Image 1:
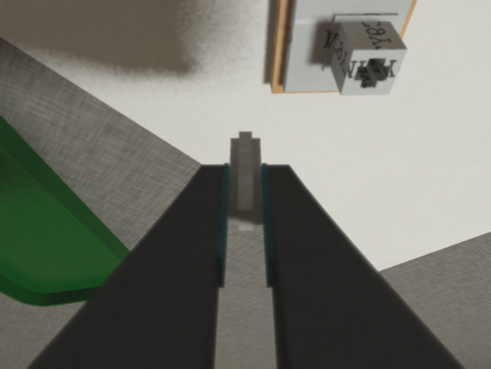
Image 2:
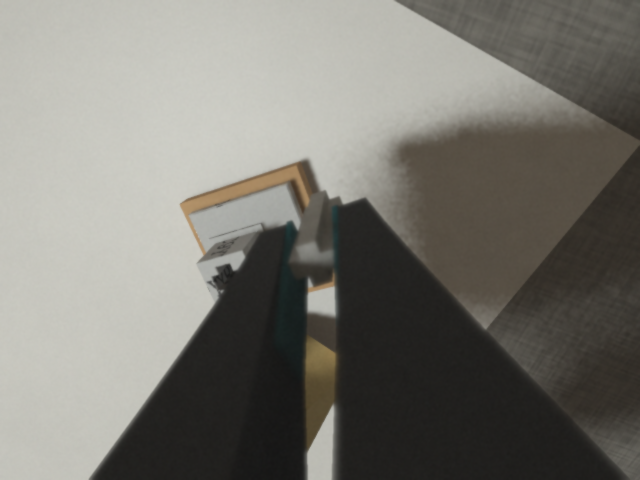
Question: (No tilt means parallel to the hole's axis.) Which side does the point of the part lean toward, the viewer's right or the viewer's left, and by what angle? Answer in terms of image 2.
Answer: The viewer's left, 4.8°

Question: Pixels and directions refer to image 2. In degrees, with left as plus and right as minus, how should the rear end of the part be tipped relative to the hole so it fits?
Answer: +4.8°

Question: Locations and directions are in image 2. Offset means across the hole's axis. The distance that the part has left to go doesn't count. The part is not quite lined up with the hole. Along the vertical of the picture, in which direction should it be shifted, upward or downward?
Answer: Downward

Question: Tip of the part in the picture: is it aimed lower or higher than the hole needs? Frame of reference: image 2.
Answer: higher

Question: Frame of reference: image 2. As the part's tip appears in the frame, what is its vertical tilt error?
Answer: Tip tilted up

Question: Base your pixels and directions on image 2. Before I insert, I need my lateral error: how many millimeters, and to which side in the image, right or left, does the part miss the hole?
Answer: 31 mm, right

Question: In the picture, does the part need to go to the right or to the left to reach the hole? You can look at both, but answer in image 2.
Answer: It needs to go to the left.

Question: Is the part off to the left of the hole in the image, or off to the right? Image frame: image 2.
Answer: It's off to the right.
